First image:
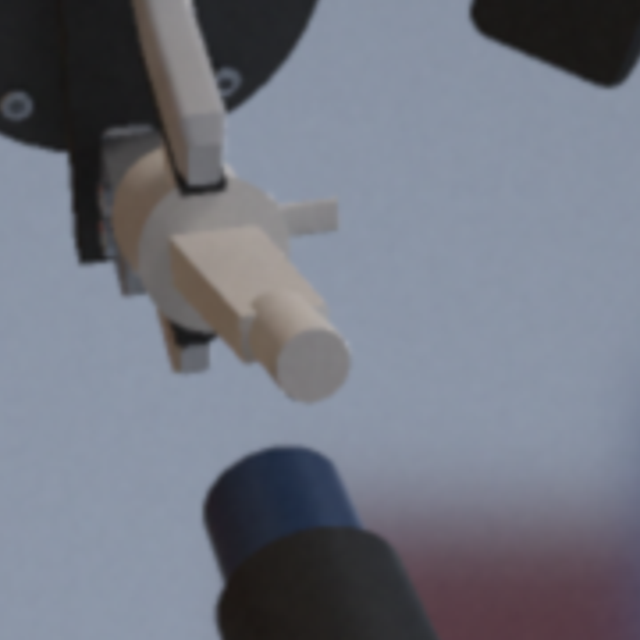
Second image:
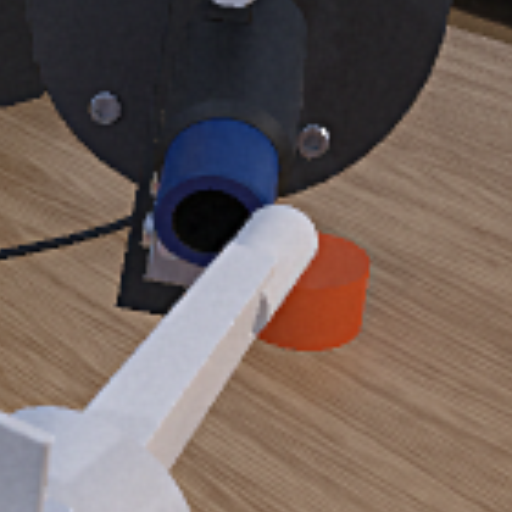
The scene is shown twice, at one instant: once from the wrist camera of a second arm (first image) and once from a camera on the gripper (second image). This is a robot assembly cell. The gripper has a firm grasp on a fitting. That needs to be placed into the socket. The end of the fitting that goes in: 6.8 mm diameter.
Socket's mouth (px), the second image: x=211, y=222
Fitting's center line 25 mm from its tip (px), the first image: x=246, y=290
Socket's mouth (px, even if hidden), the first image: x=272, y=499
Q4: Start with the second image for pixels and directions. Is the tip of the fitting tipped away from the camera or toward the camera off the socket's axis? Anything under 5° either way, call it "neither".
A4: neither
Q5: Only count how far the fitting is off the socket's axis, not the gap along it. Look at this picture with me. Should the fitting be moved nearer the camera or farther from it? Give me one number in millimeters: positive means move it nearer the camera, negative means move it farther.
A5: -5.3 mm
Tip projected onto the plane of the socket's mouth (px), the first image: x=342, y=426
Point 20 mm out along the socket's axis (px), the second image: x=187, y=346
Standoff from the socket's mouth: 0.84 cm
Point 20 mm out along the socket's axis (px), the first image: x=217, y=360
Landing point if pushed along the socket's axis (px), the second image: x=289, y=186
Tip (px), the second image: x=283, y=235
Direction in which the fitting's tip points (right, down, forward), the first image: [0.23, 0.45, -0.87]
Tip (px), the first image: x=313, y=365
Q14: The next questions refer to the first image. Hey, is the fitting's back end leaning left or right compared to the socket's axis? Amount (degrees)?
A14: 5.6° left
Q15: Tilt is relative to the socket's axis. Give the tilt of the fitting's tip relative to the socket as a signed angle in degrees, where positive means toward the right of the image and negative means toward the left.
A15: +5.6°
